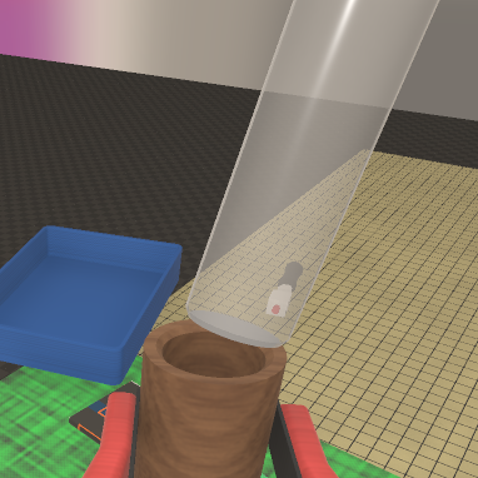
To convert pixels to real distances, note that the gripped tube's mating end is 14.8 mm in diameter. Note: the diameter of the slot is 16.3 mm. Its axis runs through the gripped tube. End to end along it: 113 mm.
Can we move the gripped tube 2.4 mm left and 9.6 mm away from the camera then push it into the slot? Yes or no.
No. Tilt the gripped tube's tail end 12 degrees left and 11 degrees towards the camera, pivoting on its tip. Then make that move, and guide it straight in.
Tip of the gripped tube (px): x=234, y=328
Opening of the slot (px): x=213, y=348
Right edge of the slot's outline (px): x=266, y=354
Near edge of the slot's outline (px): x=209, y=373
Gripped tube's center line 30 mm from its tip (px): x=328, y=90
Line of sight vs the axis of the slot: 63 degrees
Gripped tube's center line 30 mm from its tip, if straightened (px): x=274, y=83
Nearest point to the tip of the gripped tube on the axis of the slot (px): x=221, y=299
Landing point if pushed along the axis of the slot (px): x=225, y=380
